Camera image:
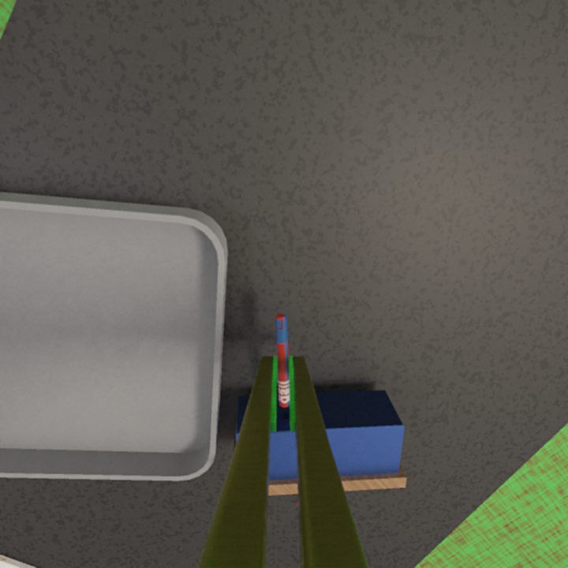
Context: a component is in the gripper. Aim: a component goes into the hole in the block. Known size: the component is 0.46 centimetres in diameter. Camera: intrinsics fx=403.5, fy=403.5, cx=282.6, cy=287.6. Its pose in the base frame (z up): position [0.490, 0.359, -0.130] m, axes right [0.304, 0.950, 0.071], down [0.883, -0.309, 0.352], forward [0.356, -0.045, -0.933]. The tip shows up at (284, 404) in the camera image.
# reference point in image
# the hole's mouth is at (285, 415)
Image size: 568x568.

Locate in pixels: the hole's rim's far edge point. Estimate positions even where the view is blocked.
(285, 411)
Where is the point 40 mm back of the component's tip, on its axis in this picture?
(281, 321)
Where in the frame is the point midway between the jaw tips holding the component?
(283, 359)
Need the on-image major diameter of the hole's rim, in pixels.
12 px
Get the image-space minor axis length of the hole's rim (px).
8 px
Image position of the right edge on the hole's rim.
(291, 415)
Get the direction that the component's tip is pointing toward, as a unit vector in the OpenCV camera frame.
[0.03, 0.92, 0.38]
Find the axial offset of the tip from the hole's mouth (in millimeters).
5.0 mm
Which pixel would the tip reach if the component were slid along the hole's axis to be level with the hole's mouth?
(284, 414)
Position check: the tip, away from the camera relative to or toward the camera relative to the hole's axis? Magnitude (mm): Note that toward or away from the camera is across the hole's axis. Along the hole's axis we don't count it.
away, 0.7 mm
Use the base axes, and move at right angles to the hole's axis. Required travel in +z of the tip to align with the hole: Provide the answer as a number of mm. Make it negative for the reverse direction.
0.7
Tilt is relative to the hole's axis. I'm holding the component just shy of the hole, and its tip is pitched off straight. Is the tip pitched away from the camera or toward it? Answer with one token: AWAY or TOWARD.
AWAY
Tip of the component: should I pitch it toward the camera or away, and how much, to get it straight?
Toward, 1.6°
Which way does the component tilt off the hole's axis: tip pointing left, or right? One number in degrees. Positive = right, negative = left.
1.9
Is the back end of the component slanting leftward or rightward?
It slants leftward.
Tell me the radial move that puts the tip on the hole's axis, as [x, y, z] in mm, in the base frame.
[0.1, 0.4, 0.7]
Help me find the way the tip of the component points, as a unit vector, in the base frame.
[0.96, -0.27, -0.03]
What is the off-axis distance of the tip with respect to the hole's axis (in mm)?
0.9 mm
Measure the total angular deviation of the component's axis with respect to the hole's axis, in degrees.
2.5°
